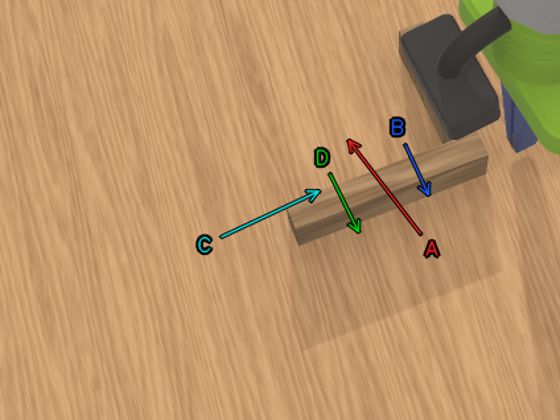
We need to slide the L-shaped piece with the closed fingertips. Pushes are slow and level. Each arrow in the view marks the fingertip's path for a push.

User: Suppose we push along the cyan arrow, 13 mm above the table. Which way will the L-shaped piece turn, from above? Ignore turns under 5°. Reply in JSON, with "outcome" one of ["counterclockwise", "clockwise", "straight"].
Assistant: {"outcome": "straight"}
